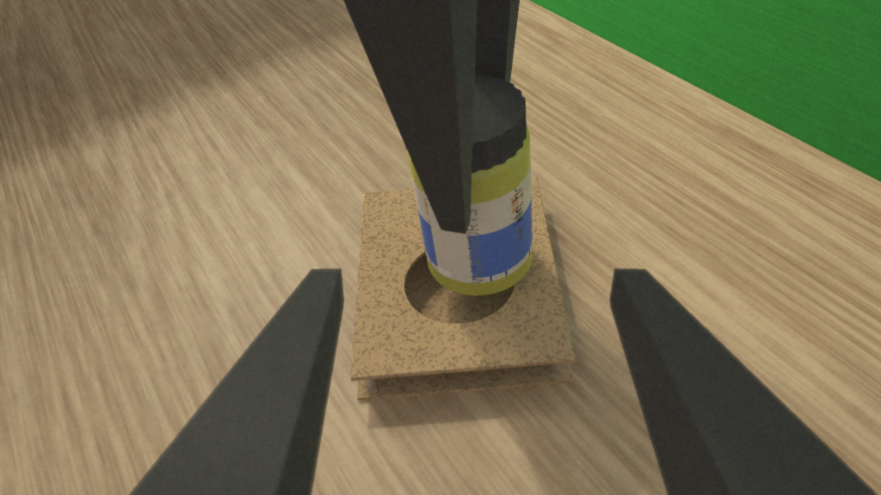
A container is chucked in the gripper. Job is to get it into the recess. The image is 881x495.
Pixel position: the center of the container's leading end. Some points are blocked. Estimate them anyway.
(480, 258)
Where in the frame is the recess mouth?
(459, 279)
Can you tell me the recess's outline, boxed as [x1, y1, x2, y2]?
[404, 240, 515, 323]
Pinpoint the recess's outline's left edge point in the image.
(404, 285)
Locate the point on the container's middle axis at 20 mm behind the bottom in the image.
(476, 224)
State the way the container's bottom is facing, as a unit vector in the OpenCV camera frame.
[0.11, 0.70, 0.71]
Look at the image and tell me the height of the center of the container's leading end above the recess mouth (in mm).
1.9
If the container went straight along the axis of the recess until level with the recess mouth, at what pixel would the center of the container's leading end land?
(480, 261)
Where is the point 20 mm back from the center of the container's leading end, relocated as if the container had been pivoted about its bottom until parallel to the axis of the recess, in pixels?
(477, 224)
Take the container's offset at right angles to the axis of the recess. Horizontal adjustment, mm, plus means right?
-9.6 mm
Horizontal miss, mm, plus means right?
9.6 mm
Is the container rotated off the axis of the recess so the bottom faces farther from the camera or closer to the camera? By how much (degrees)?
1 degree farther
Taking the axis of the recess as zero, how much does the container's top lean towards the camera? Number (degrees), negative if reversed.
+1
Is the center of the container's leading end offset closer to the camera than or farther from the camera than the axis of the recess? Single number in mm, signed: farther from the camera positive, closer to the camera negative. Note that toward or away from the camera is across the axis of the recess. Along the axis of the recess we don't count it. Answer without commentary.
+9.3
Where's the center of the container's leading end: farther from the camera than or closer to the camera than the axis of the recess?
Farther
